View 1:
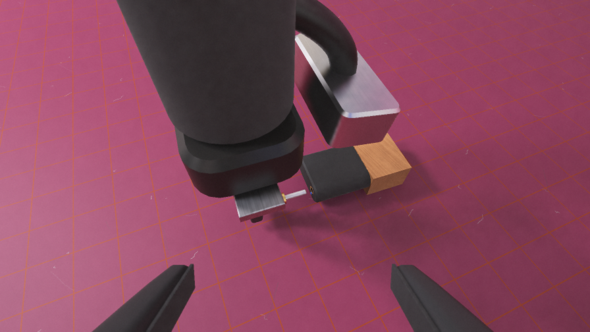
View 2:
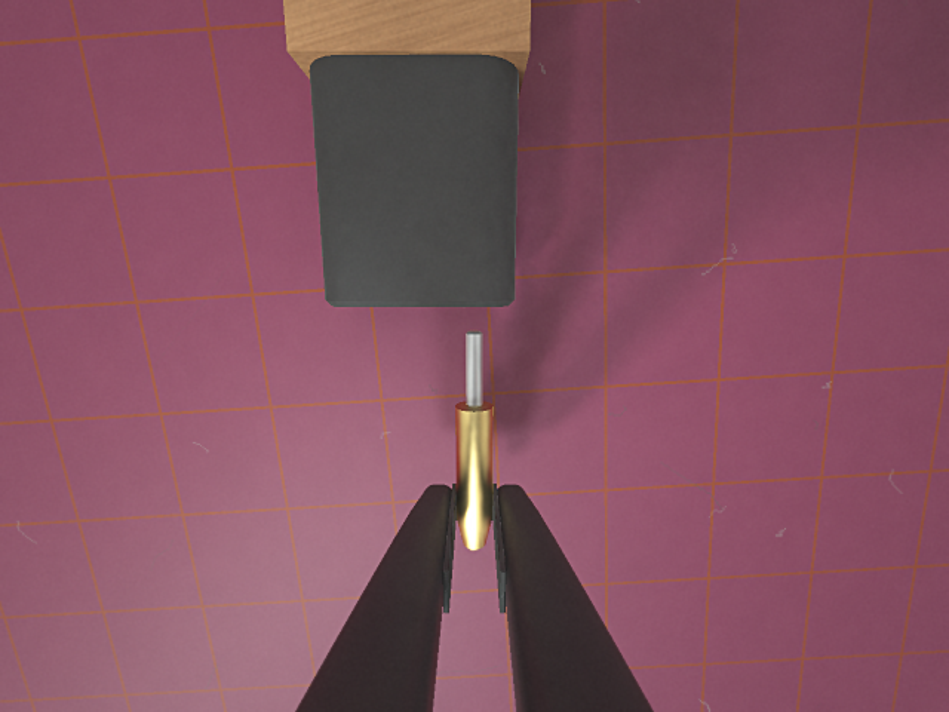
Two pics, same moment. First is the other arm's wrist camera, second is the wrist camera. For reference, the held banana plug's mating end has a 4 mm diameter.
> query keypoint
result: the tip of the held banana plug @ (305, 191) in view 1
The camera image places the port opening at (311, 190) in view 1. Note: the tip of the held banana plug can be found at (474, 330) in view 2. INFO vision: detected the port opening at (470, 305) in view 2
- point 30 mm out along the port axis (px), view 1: (276, 200)
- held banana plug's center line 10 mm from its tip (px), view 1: (294, 195)
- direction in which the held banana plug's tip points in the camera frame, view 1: [0.94, -0.26, 0.20]
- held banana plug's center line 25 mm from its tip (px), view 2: (474, 433)
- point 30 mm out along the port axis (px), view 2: (470, 427)
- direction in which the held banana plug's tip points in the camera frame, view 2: [0.00, -0.98, -0.18]
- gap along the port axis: 6 mm
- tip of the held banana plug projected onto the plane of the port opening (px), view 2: (474, 306)
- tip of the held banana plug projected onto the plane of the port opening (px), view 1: (312, 189)
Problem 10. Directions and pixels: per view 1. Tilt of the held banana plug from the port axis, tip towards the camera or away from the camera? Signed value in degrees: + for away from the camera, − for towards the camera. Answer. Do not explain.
0
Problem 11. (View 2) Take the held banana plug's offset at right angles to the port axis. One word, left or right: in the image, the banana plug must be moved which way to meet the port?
left
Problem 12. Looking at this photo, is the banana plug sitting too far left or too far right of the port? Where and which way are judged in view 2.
It's sitting too far right.
